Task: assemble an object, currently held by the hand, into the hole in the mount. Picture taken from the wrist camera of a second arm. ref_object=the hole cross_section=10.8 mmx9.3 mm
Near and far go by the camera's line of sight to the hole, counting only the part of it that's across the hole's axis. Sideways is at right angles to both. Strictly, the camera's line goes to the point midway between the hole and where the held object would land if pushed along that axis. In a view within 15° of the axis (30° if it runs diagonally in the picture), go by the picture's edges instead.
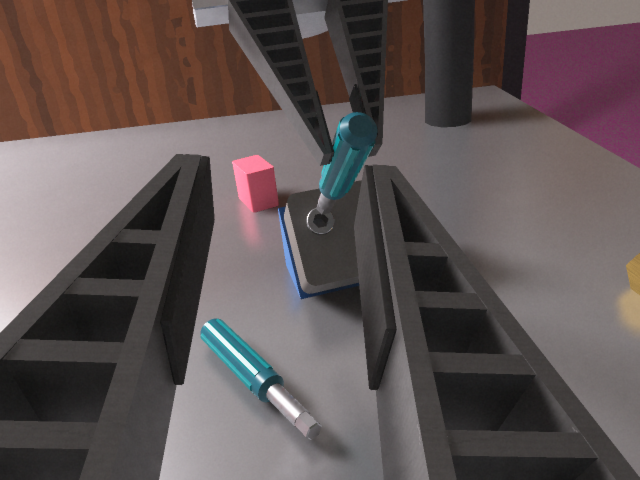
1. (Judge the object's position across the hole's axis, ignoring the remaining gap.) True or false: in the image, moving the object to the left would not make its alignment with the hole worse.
False
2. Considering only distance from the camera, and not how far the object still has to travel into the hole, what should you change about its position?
Move it closer to the camera
